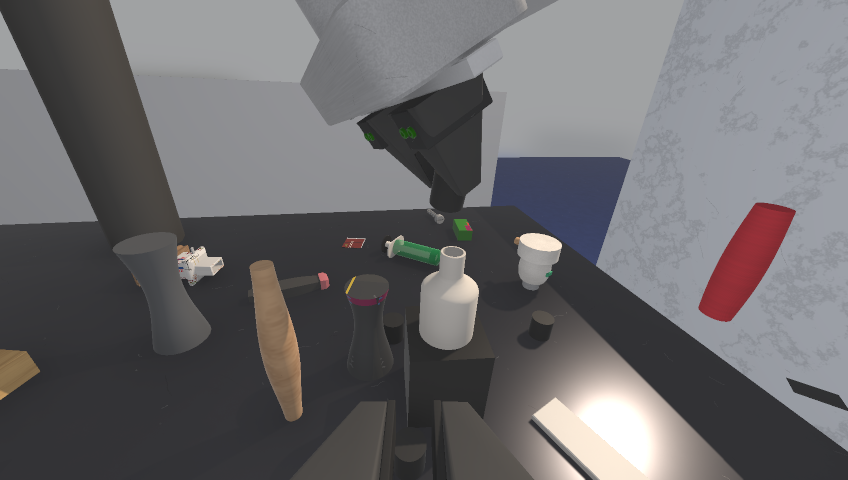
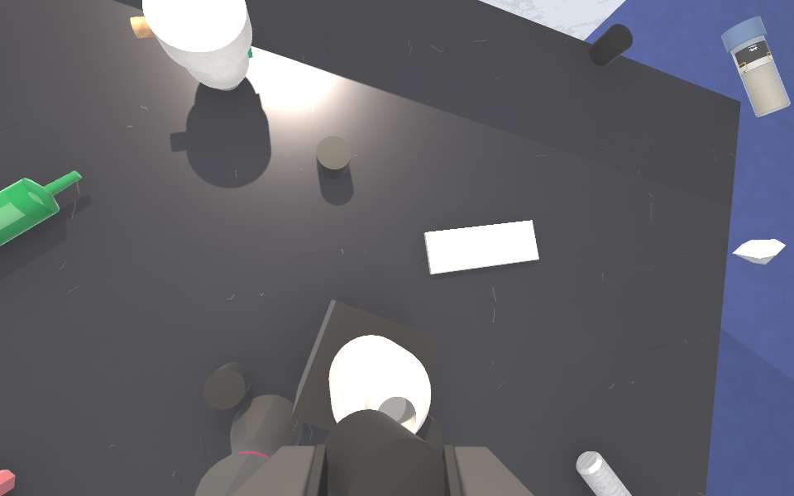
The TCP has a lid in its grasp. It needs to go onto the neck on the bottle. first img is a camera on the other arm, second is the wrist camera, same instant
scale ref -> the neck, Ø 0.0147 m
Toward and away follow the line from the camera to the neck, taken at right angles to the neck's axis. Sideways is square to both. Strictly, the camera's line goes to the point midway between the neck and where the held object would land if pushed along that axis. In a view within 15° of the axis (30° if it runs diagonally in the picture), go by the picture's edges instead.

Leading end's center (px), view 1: [446, 203]
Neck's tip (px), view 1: [453, 251]
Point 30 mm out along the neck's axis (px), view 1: [457, 202]
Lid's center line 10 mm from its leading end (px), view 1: [449, 188]
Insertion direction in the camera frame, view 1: [-0.04, 0.90, 0.44]
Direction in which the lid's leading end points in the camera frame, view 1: [-0.14, 0.78, 0.61]
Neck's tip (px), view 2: [396, 418]
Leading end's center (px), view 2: [363, 455]
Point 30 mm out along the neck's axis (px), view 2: [423, 461]
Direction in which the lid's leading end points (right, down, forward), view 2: [-0.41, 0.12, 0.90]
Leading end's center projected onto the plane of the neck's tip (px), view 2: [353, 420]
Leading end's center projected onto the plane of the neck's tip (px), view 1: [443, 242]
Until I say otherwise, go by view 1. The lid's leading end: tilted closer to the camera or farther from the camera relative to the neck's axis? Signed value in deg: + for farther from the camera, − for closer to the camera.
11
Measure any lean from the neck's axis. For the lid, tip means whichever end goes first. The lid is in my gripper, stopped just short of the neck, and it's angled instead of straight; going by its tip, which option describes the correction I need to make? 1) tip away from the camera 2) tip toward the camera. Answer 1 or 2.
2
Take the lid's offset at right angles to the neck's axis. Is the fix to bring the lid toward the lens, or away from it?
Toward the lens, 11 mm.
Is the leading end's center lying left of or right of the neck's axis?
Left
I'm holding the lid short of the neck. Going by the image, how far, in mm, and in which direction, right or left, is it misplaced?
7 mm, left
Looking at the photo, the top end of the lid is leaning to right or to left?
right
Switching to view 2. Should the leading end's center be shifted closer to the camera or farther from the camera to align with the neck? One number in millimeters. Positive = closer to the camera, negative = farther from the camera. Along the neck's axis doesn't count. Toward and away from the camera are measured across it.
-5
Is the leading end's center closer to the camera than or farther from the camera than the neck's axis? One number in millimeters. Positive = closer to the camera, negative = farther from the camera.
5
